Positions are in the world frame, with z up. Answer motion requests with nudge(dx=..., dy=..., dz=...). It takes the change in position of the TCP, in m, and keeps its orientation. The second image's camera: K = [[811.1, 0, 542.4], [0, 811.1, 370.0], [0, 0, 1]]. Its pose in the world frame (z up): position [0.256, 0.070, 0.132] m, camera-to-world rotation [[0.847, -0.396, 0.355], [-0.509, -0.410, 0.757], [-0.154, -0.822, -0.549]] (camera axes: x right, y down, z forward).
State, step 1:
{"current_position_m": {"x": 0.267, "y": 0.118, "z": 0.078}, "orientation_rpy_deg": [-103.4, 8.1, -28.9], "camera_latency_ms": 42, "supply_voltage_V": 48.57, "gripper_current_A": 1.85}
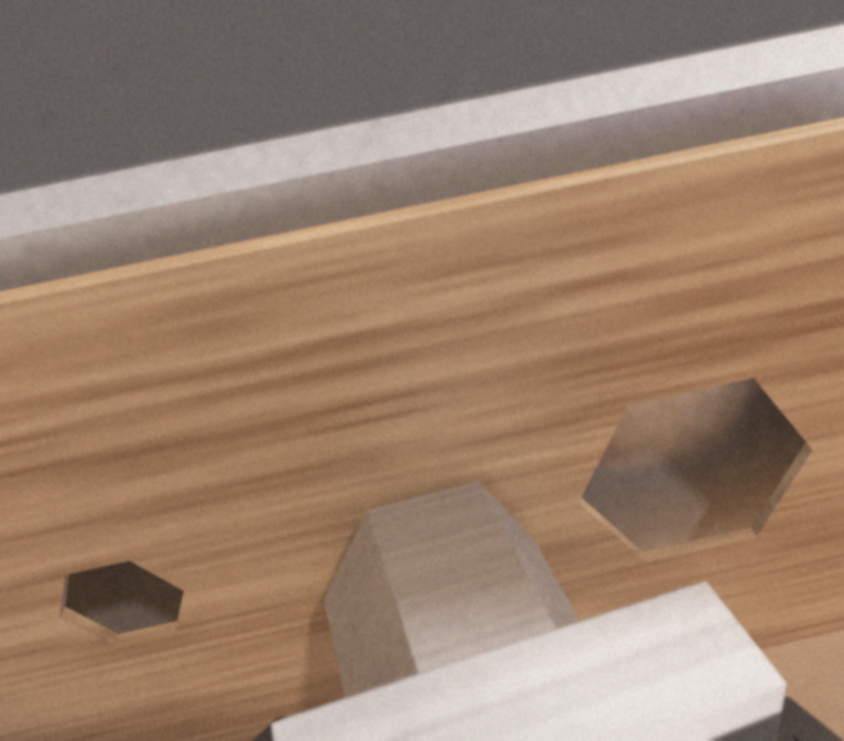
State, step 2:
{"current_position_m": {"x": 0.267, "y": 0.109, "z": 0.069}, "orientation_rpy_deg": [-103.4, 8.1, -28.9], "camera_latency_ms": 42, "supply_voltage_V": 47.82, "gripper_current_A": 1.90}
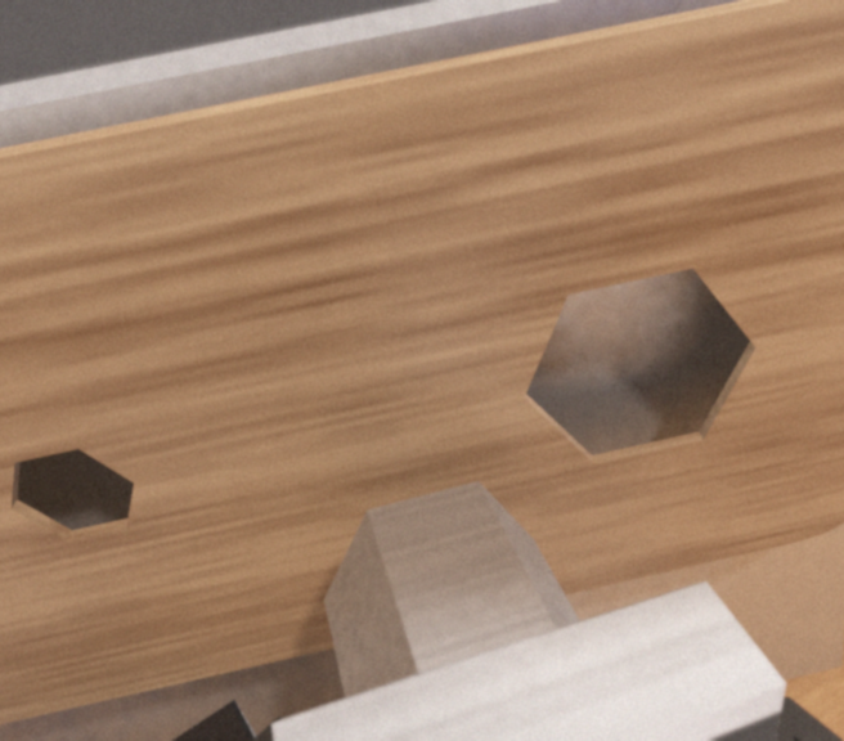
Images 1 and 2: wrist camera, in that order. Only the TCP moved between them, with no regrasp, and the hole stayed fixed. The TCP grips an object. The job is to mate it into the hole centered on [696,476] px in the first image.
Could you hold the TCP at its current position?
nudge(dx=0.000, dy=0.000, dz=0.000)
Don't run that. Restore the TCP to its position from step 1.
nudge(dx=0.000, dy=0.009, dz=0.009)
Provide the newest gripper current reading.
1.90 A
